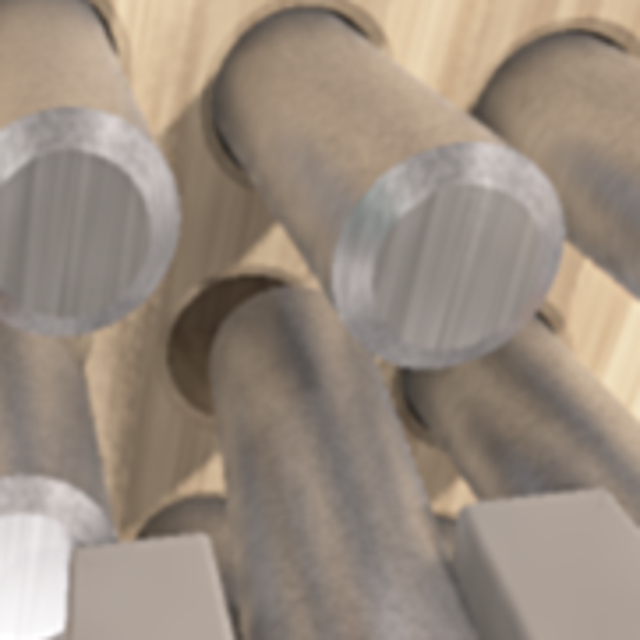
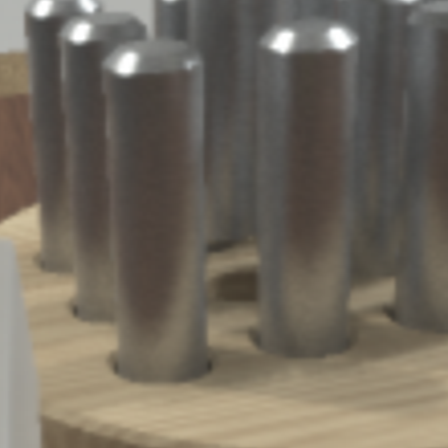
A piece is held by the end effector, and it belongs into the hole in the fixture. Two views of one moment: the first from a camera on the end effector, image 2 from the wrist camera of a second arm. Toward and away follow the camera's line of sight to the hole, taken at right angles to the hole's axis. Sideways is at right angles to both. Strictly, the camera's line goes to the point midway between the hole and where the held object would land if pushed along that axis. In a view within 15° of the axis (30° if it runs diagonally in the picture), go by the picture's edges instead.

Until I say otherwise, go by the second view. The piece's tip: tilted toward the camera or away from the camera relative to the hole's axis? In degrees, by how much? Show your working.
If it were straight, the piece would be seen about 69° from end-on
It's seen about 65° from end-on
Its rear end leans 69 - 65 = 4° toward the camera, so its tip points away from the camera
=> Away, 4 degrees
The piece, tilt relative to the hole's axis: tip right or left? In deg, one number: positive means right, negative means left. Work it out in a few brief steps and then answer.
Tip at (221, 233)
30 mm back along its center line: (230, 70)
If it were straight, that would be at (219, 67)
The difference has a component of 10.7 px right
At about 6.04 px/mm, that's 10.7 / 6.04 = 1.8 mm
Its rear end leans asin(1.8 / 30) = 3° that way, so its tip points left
=> -3
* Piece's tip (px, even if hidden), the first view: (285, 353)
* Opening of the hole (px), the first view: (244, 352)
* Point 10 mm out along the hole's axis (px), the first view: (262, 390)
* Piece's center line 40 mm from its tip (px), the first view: (338, 565)
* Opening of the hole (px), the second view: (244, 281)
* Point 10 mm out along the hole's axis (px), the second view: (244, 230)
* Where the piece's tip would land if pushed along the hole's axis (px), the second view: (222, 281)
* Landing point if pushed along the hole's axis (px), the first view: (268, 319)
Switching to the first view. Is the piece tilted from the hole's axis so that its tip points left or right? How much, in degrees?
Right, 5 degrees
